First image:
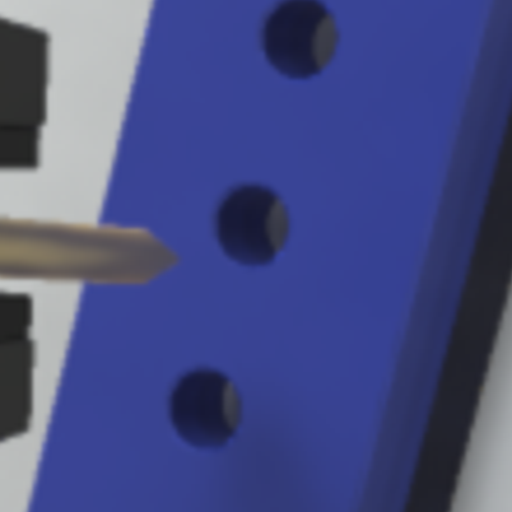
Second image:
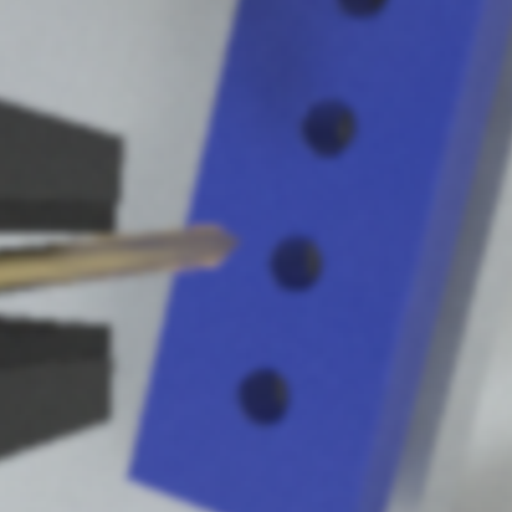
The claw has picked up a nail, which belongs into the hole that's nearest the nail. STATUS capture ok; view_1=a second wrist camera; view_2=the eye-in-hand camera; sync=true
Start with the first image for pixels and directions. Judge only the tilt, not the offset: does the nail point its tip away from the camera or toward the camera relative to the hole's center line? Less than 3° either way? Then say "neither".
neither
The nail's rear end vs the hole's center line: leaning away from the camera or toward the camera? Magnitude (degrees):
0.0°
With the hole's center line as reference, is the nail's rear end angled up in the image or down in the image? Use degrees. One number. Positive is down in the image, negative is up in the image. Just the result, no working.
-2.4
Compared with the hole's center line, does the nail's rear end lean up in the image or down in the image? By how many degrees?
2.4° up
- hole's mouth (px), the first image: [249, 226]
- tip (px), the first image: [176, 259]
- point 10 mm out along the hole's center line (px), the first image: [175, 226]
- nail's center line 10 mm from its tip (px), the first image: [94, 253]
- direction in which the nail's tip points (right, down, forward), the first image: [0.57, 0.06, 0.82]
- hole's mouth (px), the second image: [294, 262]
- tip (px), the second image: [238, 241]
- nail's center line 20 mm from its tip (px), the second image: [116, 256]
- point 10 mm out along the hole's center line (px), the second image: [242, 265]
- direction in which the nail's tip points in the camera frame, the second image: [0.57, -0.06, 0.82]
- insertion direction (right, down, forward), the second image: [0.57, -0.02, 0.82]
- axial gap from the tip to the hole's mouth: 10.3 mm
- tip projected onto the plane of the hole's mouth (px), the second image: [291, 239]
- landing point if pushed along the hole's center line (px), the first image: [252, 258]
